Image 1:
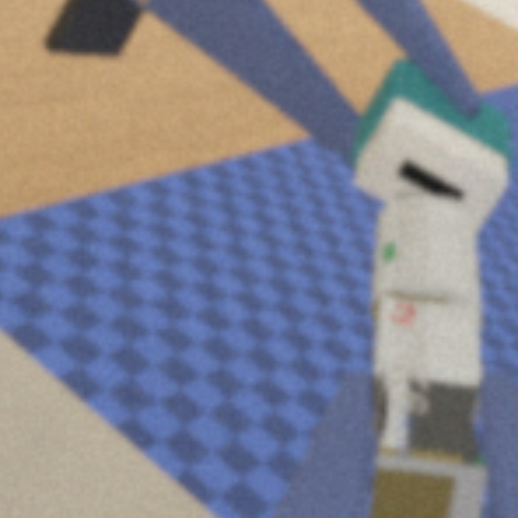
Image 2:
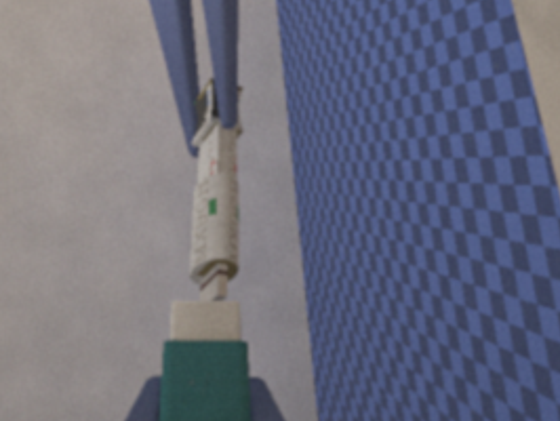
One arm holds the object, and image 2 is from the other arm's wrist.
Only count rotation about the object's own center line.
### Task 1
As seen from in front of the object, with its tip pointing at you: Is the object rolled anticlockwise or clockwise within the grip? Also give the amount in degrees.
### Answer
Anticlockwise, 7.8°
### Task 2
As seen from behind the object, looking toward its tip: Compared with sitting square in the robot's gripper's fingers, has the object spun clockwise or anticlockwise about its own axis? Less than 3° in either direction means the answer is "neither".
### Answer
Clockwise
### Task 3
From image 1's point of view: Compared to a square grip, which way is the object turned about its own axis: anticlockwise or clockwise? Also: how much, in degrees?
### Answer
Clockwise, 7.8°
